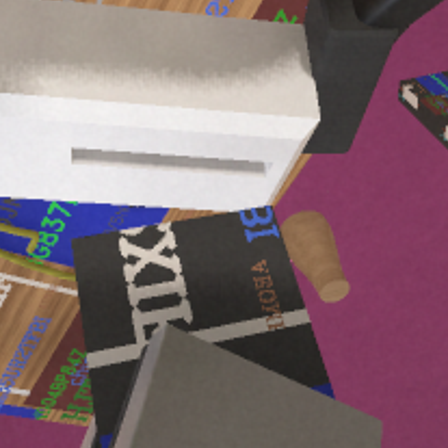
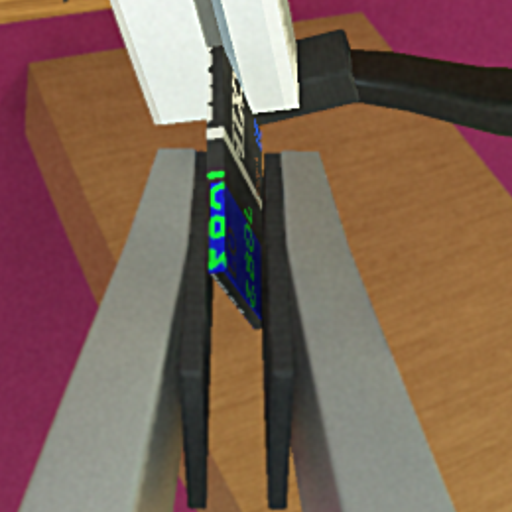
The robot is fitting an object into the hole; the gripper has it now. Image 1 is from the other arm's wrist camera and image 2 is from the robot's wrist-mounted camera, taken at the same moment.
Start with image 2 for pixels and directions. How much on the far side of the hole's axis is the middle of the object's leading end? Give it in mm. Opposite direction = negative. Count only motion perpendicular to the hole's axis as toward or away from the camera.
-1

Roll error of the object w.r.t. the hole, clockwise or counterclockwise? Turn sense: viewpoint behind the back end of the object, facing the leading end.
counterclockwise

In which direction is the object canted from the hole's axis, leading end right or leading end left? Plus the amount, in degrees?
2° left

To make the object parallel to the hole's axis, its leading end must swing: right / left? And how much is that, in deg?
2° right

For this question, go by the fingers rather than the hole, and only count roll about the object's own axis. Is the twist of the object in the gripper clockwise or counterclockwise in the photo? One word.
counterclockwise

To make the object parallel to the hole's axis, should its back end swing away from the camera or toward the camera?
toward

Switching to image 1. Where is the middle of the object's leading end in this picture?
(173, 224)

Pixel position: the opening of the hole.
(172, 163)

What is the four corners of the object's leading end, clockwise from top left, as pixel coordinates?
(70, 238), (271, 204), (268, 211), (71, 244)

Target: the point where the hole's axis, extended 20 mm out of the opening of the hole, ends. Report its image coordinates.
(170, 317)

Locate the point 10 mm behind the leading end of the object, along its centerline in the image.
(193, 308)

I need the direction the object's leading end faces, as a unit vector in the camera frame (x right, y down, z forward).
[-0.22, -0.83, 0.52]

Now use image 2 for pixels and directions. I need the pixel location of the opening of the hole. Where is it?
(220, 48)

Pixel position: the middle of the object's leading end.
(236, 91)

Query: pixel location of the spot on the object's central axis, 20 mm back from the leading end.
(238, 218)

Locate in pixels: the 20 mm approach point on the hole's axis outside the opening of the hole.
(215, 146)

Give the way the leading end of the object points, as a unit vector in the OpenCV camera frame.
[-0.07, -0.83, 0.56]

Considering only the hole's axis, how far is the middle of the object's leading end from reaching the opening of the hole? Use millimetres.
10 mm

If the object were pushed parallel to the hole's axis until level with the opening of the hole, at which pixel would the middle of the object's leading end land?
(237, 45)

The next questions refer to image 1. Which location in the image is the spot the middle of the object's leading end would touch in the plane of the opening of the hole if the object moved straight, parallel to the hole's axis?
(174, 152)
